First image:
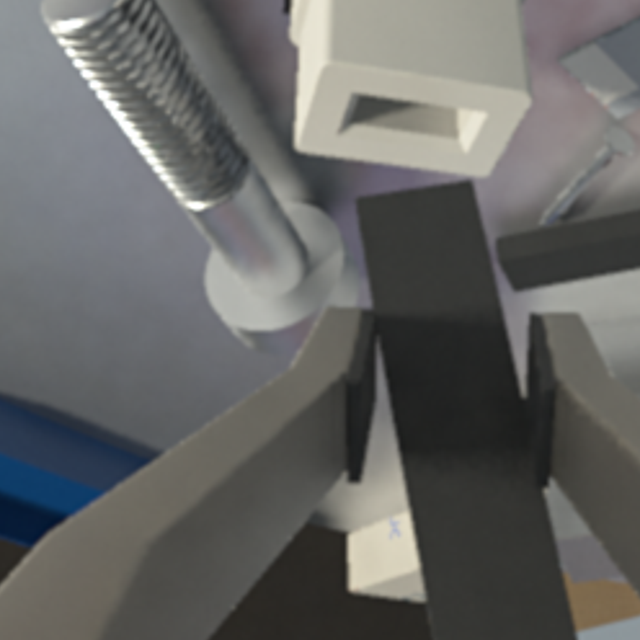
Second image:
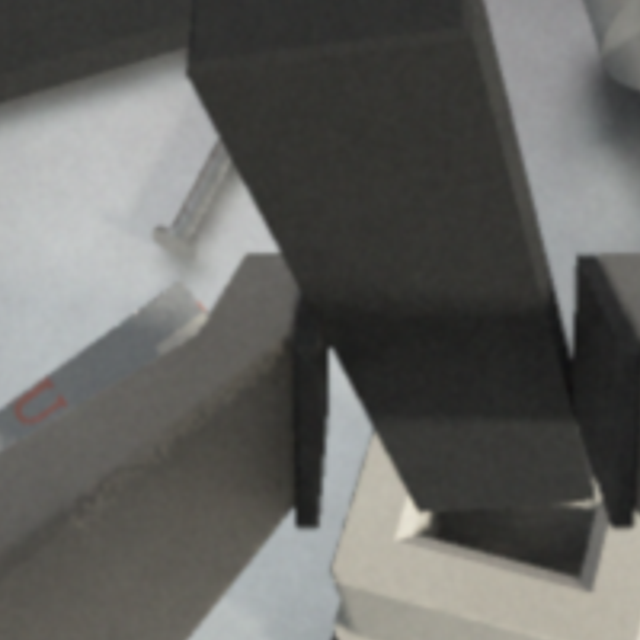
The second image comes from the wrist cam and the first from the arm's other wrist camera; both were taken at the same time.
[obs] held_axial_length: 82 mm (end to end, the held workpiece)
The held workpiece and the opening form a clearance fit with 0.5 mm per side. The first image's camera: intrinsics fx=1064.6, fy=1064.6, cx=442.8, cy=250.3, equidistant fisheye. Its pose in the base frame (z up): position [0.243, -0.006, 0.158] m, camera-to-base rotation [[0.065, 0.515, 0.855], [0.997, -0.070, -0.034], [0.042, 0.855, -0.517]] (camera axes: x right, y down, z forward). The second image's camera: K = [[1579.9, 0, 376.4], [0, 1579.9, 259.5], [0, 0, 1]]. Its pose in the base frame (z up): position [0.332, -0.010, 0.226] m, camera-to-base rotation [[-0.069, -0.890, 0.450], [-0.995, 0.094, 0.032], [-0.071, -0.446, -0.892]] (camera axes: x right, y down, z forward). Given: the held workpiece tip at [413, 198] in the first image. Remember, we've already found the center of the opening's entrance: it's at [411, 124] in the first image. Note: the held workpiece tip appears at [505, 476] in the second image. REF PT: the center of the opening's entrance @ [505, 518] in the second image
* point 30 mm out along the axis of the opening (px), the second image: [505, 430]
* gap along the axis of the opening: 16 mm
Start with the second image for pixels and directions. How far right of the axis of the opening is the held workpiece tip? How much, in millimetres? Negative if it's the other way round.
0
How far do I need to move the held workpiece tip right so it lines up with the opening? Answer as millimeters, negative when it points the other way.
0
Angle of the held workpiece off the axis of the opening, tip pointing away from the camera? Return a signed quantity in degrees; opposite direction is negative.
-3.6
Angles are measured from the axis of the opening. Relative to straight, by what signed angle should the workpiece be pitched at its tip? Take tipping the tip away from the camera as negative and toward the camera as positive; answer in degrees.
-3.6°
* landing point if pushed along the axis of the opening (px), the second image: [505, 518]
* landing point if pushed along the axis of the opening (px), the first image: [411, 124]
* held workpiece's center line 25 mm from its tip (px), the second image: [468, 378]
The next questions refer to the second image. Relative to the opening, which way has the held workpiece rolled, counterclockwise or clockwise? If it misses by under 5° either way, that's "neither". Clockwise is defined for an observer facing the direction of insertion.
counterclockwise
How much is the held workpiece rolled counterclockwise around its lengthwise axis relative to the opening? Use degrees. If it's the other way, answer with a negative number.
16.4
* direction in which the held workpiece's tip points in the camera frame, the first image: [-0.19, -0.87, 0.45]
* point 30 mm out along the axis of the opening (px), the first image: [416, 273]
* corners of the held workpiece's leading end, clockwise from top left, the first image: [358, 196], [468, 179], [467, 199], [360, 216]
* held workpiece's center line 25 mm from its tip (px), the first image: [441, 335]
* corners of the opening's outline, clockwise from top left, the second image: [432, 463], [597, 505], [581, 575], [412, 530]
